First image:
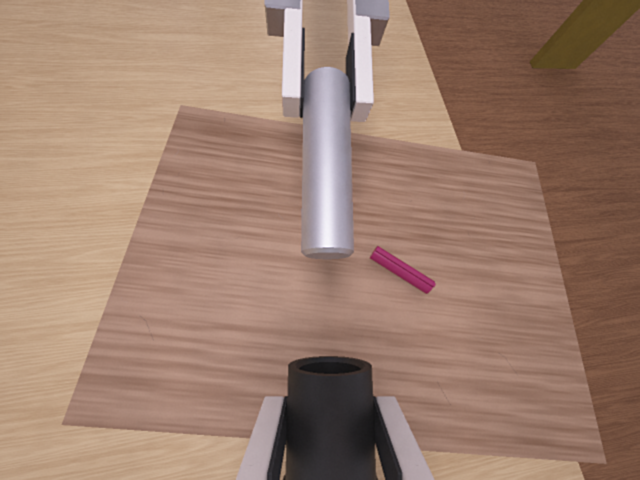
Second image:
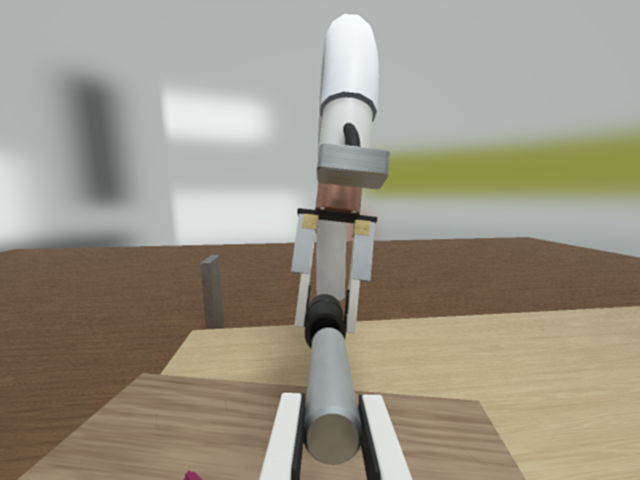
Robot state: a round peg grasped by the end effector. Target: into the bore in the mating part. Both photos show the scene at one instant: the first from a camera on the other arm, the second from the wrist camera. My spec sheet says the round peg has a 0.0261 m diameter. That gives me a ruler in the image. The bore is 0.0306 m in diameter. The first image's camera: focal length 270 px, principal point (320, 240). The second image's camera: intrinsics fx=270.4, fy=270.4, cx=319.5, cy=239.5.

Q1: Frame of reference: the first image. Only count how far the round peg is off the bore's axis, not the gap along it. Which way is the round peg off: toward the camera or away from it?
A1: Toward the camera, 12.1 mm.
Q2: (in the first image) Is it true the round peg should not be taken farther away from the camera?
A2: No
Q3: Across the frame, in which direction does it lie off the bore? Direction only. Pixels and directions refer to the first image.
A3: left
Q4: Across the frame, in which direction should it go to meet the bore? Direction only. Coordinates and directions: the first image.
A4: right
